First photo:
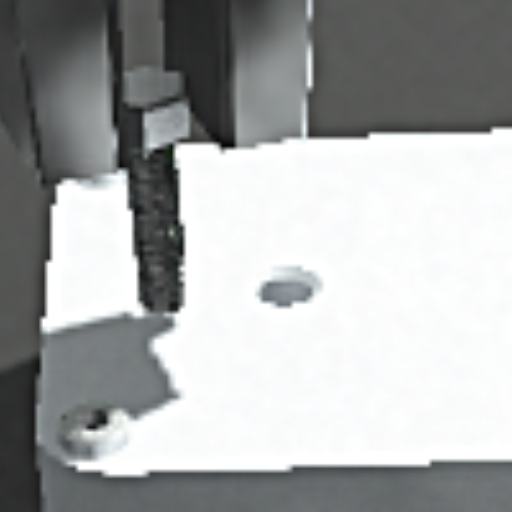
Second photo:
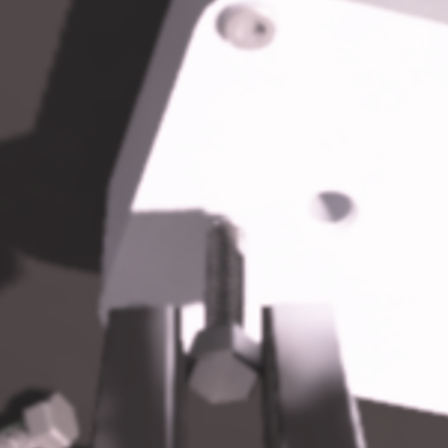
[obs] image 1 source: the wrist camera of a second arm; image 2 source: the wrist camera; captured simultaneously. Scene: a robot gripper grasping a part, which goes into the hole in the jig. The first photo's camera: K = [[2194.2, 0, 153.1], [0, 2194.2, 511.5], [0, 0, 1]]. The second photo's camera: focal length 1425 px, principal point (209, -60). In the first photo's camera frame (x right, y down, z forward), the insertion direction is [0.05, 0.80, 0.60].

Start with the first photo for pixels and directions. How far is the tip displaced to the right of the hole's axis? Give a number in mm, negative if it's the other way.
-11.6
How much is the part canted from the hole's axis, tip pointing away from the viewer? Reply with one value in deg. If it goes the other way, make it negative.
0
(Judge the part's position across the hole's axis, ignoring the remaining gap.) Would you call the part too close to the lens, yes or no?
Yes
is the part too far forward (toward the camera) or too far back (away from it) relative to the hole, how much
too far forward, 5.2 mm
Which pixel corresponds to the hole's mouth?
(284, 285)
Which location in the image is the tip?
(164, 302)
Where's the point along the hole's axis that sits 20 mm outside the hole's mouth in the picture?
(281, 100)
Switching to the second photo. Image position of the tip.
(226, 233)
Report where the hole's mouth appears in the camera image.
(329, 212)
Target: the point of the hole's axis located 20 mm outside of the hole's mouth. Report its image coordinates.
(342, 336)
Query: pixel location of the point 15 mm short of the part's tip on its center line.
(224, 325)
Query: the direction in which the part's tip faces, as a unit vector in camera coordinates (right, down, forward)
[0.03, -0.52, 0.85]
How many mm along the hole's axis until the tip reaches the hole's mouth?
1.8 mm
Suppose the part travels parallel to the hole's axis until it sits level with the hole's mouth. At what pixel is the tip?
(226, 223)
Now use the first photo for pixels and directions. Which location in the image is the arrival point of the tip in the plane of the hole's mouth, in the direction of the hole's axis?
(165, 318)
